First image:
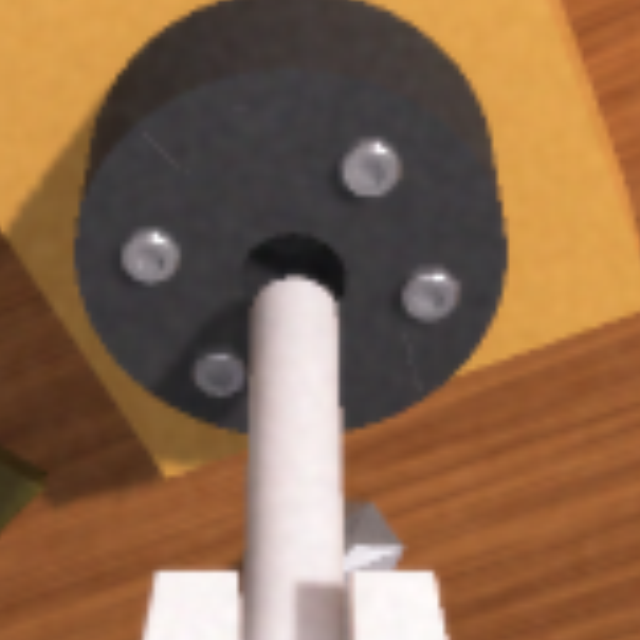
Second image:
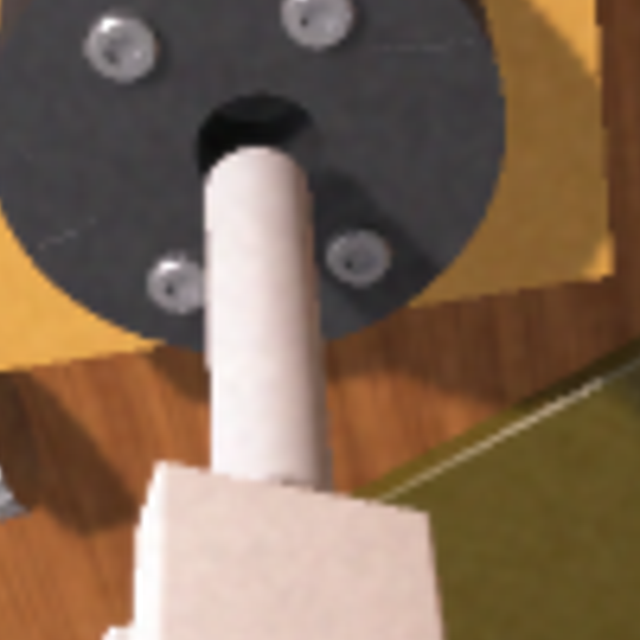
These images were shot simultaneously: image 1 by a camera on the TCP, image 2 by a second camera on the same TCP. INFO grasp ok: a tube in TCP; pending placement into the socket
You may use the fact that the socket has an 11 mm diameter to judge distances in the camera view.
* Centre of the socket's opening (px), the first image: [293, 279]
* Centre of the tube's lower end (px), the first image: [294, 314]
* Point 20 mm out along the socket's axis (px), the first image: [292, 401]
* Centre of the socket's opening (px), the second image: [259, 150]
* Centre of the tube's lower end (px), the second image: [257, 192]
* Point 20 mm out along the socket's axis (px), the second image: [267, 292]
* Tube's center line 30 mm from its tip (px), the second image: [270, 429]
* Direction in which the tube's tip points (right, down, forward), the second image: [-0.03, -0.70, 0.71]
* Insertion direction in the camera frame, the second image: [-0.03, -0.70, 0.71]
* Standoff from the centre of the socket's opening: 6.6 mm
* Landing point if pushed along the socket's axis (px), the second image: [254, 148]
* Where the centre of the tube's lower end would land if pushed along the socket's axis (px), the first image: [294, 276]
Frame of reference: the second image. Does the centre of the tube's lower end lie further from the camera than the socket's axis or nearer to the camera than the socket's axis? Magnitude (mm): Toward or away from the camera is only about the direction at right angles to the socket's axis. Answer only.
Nearer, 0.3 mm
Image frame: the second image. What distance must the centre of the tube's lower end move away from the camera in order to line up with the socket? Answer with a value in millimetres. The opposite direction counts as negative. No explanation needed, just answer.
+0.3
